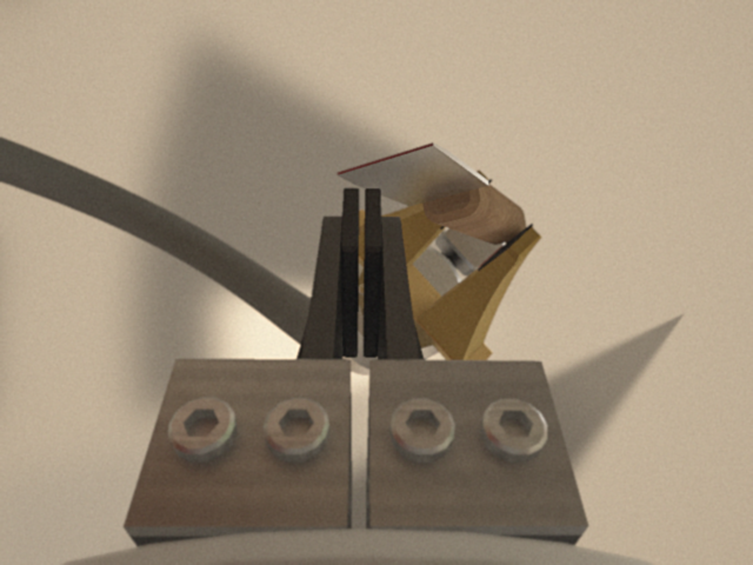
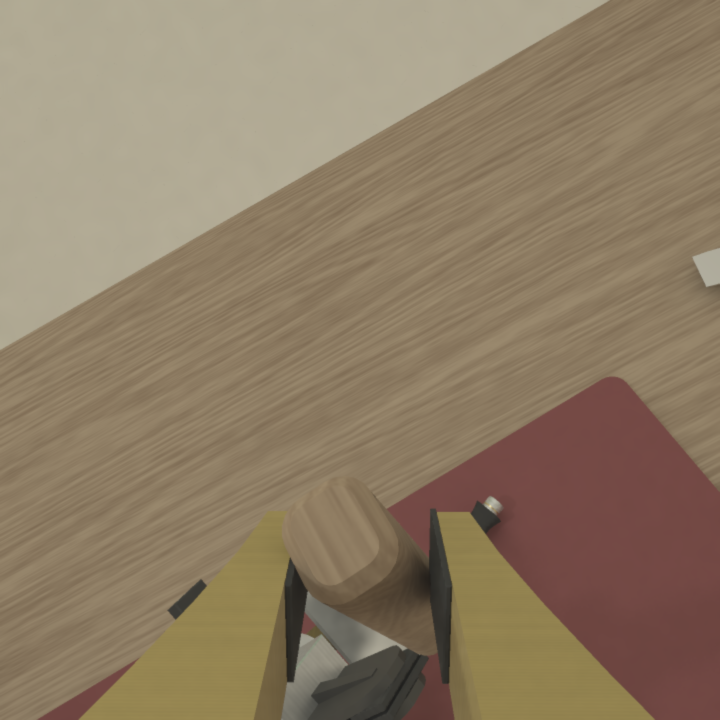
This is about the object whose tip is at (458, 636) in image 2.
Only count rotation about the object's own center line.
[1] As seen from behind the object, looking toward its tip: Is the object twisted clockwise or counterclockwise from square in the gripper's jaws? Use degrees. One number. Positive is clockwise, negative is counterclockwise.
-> -30
